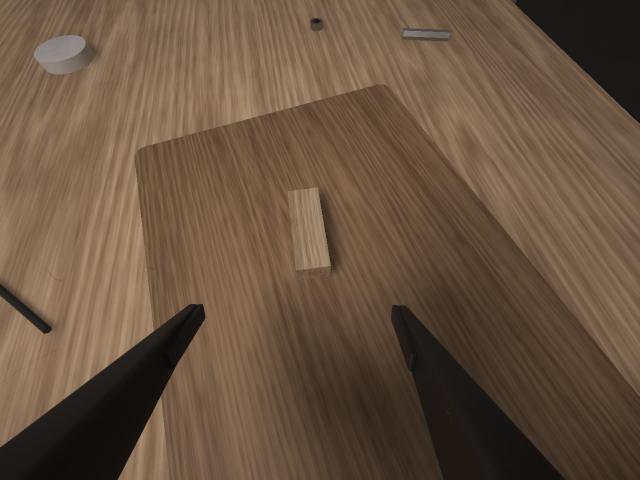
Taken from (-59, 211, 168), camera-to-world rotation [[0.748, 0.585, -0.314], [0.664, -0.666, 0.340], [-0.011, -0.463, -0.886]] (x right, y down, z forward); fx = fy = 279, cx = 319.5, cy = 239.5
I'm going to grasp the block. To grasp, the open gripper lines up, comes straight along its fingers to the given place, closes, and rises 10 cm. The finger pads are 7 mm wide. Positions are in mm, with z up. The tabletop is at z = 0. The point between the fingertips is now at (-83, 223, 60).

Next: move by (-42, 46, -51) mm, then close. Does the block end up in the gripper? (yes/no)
yes
